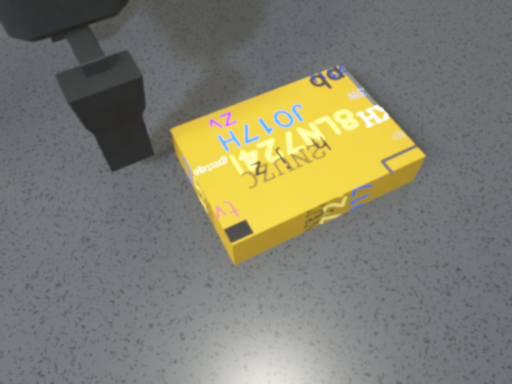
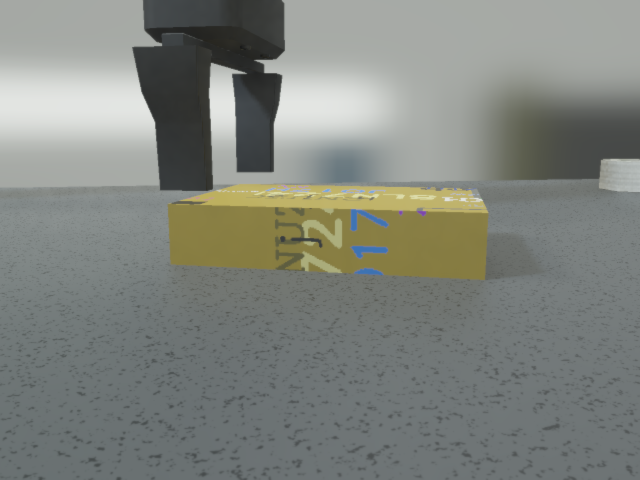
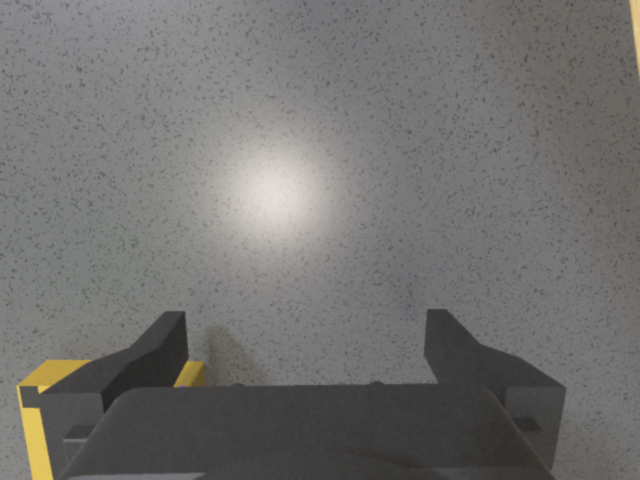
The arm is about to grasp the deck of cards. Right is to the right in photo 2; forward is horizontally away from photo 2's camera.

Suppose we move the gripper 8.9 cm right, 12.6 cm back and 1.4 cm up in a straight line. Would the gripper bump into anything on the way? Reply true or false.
true
